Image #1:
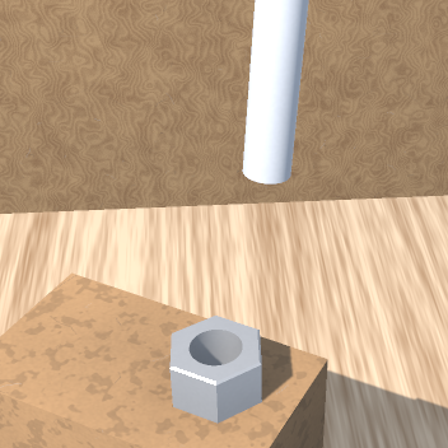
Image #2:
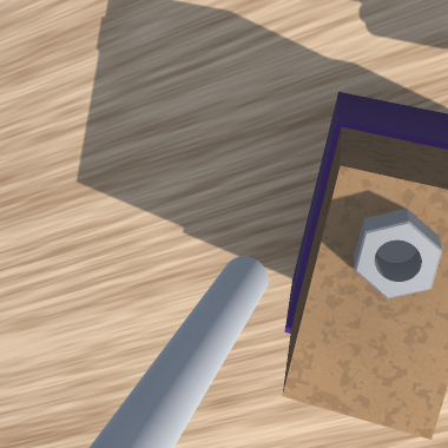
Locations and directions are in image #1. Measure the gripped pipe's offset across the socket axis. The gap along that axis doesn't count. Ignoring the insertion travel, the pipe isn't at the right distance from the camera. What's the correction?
Bring it closer to the camera.
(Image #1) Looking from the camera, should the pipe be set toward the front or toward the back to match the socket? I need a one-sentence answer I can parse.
It should be set toward the front.
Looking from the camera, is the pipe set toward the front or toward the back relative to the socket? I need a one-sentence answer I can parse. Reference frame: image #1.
It is set toward the back.
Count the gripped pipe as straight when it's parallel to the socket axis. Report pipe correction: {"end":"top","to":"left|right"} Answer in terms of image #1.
{"end":"top","to":"left"}
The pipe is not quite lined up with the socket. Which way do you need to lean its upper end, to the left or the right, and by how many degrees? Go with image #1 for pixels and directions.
To the left, 4.4°
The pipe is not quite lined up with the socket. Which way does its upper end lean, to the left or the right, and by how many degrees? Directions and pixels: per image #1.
To the right, 4.4°
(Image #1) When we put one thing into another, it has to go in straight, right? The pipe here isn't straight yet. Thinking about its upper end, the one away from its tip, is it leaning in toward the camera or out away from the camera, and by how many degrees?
Out away from the camera, 4.6 degrees.
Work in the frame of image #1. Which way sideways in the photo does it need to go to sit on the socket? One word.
left
